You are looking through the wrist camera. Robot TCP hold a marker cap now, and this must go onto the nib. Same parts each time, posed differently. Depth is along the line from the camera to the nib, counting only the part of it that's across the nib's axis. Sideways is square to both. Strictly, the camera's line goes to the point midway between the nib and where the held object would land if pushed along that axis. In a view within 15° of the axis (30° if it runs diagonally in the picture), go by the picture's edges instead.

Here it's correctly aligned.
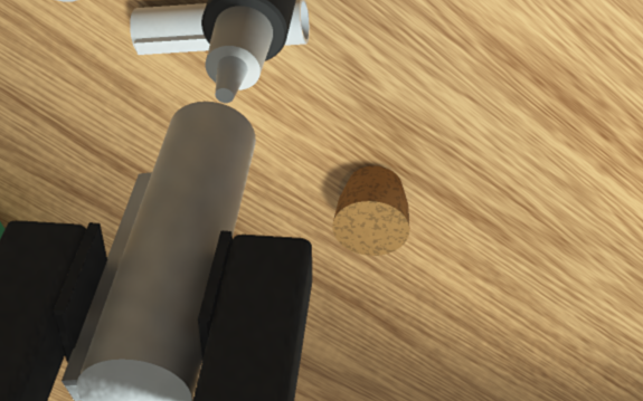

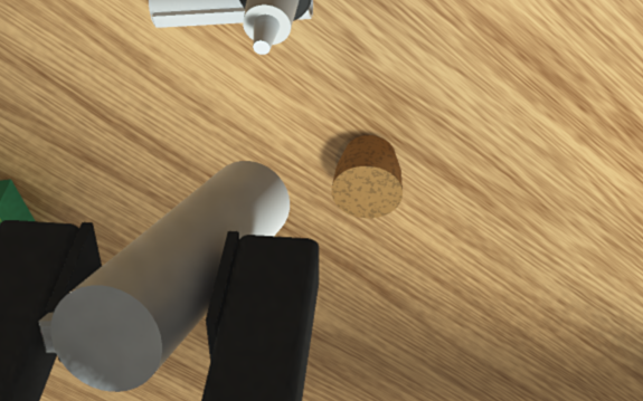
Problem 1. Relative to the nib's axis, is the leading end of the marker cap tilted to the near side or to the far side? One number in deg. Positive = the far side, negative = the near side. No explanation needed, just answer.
21
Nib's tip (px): (261, 47)

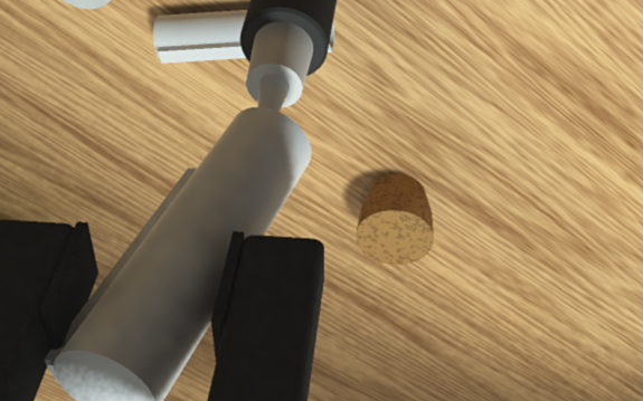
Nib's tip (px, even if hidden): (267, 115)

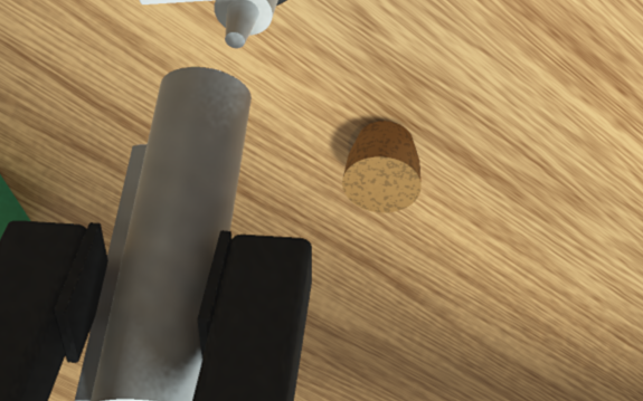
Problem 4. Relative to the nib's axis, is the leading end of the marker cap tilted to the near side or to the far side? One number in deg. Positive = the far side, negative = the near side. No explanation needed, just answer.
-16
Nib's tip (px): (234, 40)
